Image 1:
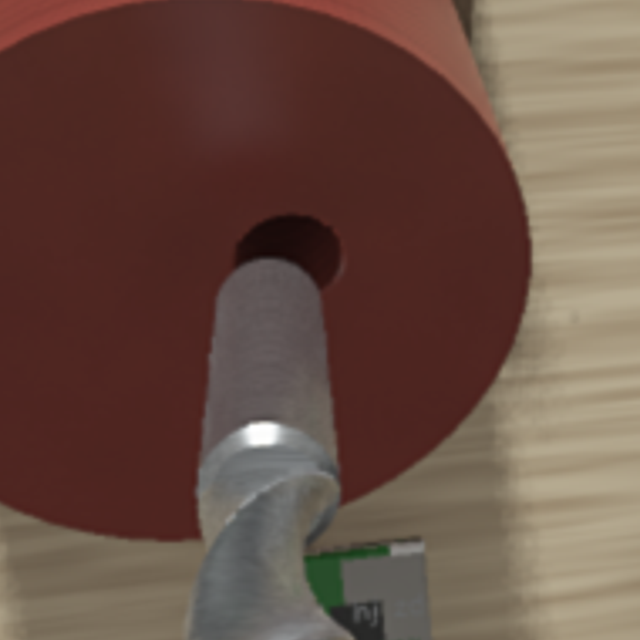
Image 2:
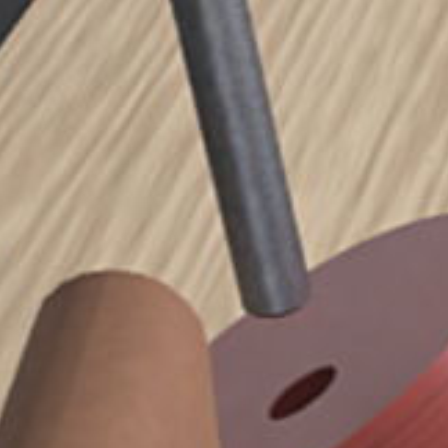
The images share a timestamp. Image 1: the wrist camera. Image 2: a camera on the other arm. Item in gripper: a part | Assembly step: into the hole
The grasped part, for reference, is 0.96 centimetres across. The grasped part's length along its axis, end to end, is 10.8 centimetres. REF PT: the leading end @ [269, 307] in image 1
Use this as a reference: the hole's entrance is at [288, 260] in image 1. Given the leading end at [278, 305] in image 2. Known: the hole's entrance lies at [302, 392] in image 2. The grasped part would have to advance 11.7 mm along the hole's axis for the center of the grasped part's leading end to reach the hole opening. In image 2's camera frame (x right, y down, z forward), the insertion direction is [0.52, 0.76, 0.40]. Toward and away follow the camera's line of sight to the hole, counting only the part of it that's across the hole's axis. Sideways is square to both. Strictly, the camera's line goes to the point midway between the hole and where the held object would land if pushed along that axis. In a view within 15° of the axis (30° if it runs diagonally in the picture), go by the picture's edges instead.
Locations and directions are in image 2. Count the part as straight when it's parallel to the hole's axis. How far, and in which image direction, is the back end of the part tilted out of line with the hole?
22° to the right

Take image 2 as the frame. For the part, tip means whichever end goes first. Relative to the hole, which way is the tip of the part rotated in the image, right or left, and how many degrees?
Left, 22 degrees

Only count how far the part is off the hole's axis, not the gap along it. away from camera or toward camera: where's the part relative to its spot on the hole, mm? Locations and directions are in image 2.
away from camera, 0.7 mm

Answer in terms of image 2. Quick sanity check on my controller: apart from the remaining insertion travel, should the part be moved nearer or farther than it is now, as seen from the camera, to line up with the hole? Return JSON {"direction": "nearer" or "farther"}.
{"direction": "nearer"}
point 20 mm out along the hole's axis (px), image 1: [311, 391]
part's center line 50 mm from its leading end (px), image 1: [268, 504]
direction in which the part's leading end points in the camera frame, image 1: [0.00, -0.48, 0.88]
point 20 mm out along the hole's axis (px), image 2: [215, 278]
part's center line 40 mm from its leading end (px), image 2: [213, 23]
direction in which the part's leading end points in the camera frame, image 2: [0.14, 0.88, 0.45]
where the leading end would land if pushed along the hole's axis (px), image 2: [327, 371]
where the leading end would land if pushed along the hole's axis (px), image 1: [257, 234]

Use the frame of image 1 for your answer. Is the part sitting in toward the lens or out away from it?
in

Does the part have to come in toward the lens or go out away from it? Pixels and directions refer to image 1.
out
